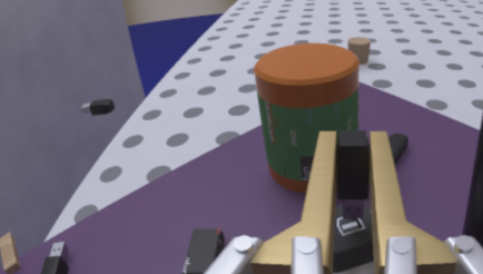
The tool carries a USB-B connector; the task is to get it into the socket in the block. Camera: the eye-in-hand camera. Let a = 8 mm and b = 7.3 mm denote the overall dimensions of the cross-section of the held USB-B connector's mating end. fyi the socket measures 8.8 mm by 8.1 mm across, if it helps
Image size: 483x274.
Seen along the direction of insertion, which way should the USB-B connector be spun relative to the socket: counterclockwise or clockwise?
It should be spun counterclockwise.
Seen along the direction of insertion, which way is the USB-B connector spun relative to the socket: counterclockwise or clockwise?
It's spun clockwise.
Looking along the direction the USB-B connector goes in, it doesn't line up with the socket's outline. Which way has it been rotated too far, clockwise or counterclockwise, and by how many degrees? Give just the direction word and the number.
clockwise 22.9
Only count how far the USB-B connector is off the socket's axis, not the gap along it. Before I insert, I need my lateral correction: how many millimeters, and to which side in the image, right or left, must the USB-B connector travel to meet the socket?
1.4 mm, left
